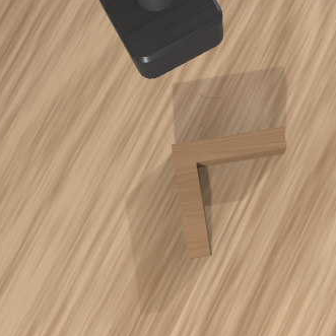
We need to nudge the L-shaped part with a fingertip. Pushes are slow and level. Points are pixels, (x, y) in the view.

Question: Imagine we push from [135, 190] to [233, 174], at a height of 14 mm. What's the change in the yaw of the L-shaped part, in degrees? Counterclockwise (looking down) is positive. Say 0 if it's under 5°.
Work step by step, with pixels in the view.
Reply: In the view, it goes mostly right.
The center of mass is at [213, 176].
The push's line passes through the center of mass.
Pushing right, through the center of mass, slides it with almost no turn.
Answer: 0
